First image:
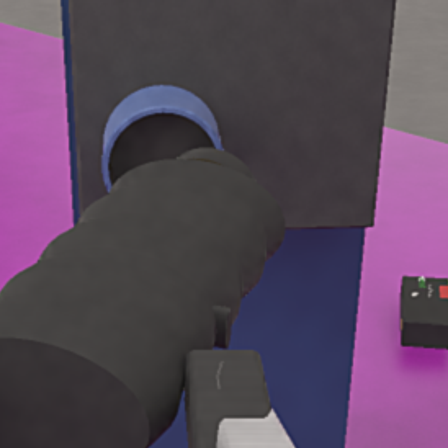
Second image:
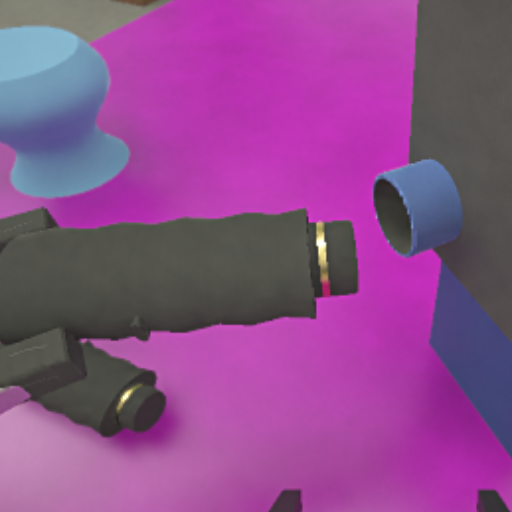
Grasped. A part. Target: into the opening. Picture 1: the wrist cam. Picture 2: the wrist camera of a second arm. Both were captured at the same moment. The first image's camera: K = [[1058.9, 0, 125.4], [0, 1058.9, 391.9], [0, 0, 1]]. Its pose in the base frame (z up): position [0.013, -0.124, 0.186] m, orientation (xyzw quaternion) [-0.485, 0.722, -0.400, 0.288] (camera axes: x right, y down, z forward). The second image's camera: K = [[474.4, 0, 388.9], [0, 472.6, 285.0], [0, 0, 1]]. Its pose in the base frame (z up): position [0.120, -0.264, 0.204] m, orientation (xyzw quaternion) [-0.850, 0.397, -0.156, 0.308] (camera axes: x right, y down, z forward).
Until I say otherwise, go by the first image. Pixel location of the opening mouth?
[163, 167]
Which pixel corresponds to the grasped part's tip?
[211, 196]
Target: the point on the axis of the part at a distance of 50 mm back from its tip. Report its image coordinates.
[116, 311]
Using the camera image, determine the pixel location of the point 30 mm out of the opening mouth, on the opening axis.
[167, 224]
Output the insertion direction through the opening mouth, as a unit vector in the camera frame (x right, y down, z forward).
[0.00, -0.51, 0.86]
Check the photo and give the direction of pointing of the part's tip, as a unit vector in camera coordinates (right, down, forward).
[0.34, -0.48, 0.80]
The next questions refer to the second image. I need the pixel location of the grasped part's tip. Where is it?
[355, 256]
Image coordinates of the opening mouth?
[392, 217]
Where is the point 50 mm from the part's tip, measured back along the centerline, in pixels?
[150, 276]
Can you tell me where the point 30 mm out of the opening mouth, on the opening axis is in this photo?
[289, 253]
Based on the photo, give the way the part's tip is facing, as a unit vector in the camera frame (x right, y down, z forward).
[0.99, -0.10, 0.12]
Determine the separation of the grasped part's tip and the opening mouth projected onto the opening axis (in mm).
15.6 mm
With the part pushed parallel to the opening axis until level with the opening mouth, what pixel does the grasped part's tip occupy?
[407, 237]
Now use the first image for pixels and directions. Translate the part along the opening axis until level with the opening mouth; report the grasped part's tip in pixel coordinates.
[206, 168]
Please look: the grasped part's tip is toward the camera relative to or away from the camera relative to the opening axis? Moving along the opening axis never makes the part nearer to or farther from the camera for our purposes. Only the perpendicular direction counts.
Away
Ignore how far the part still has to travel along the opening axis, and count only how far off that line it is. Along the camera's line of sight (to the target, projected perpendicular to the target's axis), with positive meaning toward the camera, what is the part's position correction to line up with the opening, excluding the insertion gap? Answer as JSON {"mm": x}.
{"mm": 1.6}
